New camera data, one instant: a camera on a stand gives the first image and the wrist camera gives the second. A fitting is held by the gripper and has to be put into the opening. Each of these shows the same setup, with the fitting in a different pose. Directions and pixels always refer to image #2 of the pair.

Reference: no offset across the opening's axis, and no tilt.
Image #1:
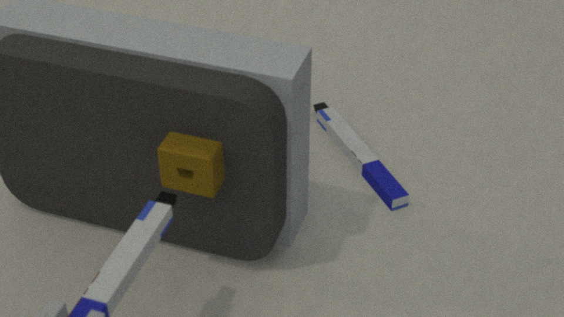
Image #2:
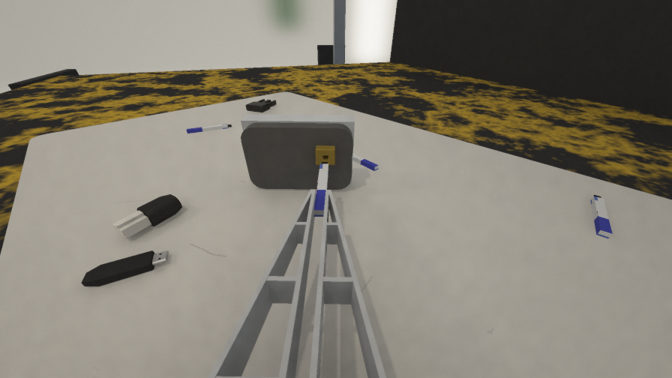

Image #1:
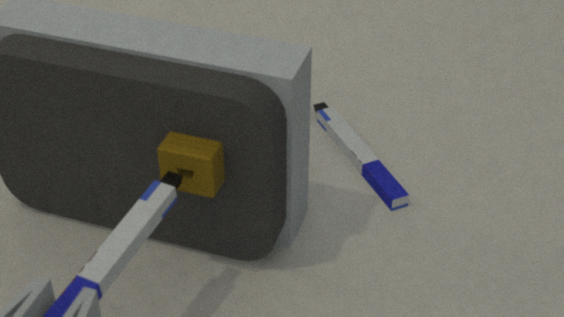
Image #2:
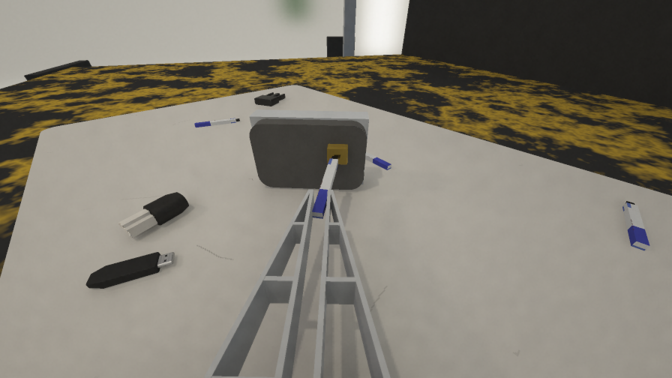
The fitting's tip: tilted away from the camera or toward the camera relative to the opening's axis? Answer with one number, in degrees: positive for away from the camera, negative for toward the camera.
-6
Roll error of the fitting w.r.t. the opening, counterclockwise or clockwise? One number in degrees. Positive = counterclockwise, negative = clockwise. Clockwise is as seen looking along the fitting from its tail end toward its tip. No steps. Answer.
0
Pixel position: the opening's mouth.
(337, 156)

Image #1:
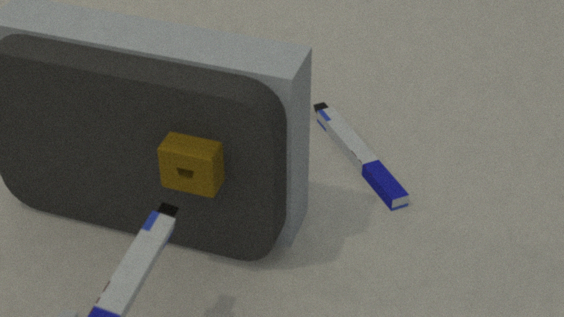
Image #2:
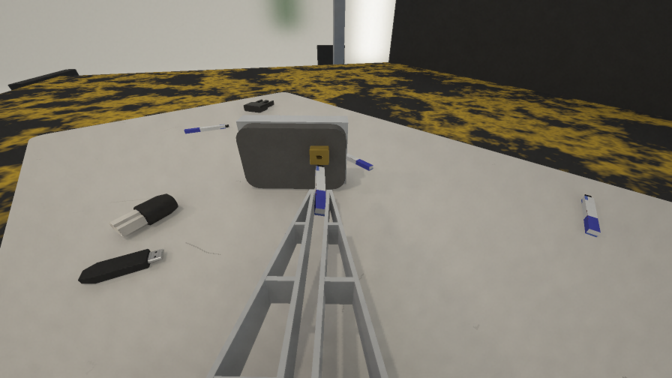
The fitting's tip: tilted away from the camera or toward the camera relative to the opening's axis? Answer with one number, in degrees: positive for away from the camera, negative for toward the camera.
4
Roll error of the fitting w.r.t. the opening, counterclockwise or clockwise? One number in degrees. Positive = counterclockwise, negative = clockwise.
-12
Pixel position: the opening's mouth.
(319, 157)

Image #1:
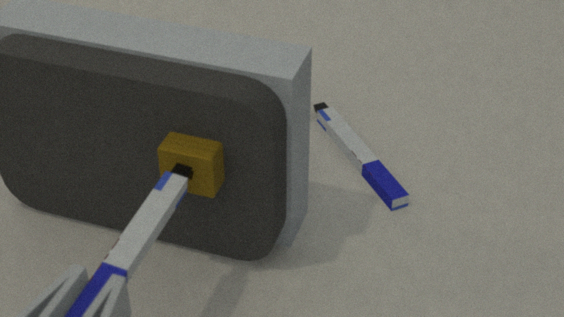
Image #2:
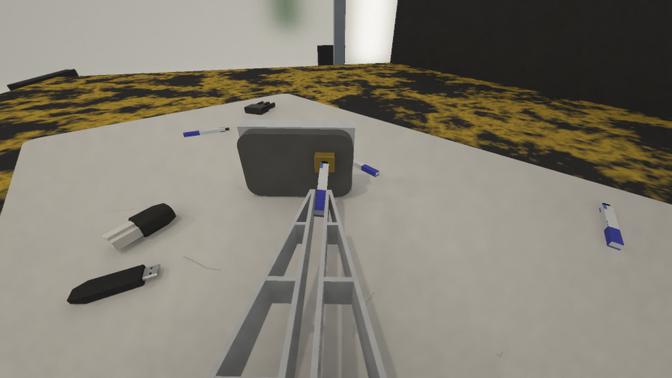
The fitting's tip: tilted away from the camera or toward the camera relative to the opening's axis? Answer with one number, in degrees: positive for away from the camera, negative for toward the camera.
-1
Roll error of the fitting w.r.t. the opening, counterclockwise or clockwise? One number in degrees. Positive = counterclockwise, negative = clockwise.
-7
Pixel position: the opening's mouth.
(324, 164)
